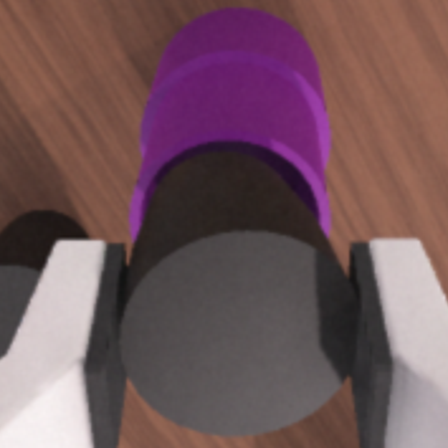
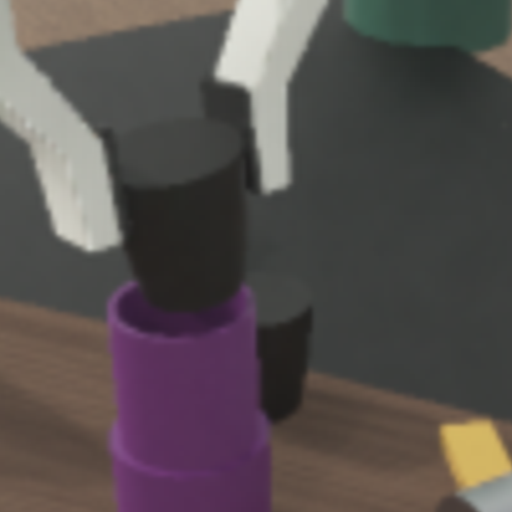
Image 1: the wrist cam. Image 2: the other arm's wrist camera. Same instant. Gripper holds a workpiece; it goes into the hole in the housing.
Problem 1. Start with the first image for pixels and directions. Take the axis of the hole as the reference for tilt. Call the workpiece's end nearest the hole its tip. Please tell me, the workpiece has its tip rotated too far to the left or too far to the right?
Too far to the left.
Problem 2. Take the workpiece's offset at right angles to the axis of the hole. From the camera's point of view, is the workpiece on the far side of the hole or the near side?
The near side
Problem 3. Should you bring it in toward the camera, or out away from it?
Out away from it
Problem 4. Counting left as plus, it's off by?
1.2 mm
